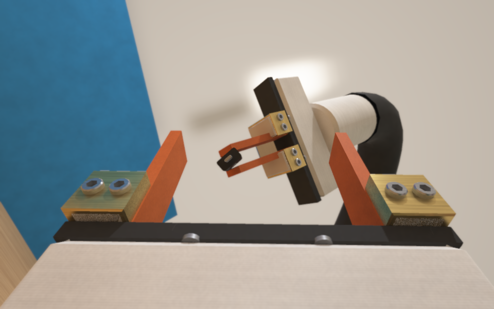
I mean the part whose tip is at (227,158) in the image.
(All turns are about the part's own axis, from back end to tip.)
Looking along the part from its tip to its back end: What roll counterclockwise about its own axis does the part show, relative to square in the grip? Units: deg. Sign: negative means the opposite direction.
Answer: 20

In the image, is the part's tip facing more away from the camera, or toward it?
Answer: Toward
